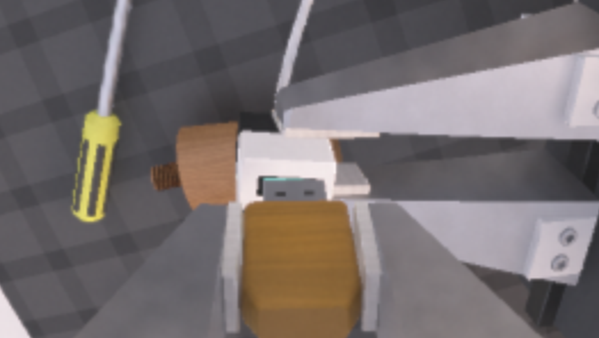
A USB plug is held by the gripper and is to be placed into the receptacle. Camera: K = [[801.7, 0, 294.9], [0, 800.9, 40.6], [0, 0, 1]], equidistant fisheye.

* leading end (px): (293, 189)
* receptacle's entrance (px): (286, 187)
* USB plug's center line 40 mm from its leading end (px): (302, 314)
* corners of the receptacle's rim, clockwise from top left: (258, 175), (317, 178), (314, 198), (255, 195)
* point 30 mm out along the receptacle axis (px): (300, 270)
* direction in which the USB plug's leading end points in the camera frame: [-0.03, -0.31, 0.95]
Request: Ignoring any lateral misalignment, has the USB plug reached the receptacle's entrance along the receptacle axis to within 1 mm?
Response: no
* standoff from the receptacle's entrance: 0.0089 m
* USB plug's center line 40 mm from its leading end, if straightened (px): (317, 317)
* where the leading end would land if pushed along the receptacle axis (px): (290, 168)
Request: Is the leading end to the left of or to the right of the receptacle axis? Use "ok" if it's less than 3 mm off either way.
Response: ok
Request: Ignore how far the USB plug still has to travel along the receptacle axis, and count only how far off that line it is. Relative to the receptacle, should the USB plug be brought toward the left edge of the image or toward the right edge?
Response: It should be brought toward the left edge.
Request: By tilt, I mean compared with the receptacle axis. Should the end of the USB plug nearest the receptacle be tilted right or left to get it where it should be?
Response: left
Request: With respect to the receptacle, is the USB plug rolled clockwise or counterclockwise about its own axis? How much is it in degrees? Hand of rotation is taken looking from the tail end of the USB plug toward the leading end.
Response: counterclockwise, 6°
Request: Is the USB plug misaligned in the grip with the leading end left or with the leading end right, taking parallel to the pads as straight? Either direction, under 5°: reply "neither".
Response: neither
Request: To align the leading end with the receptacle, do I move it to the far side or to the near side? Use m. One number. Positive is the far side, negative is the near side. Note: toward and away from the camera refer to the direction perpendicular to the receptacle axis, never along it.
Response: 0.0044
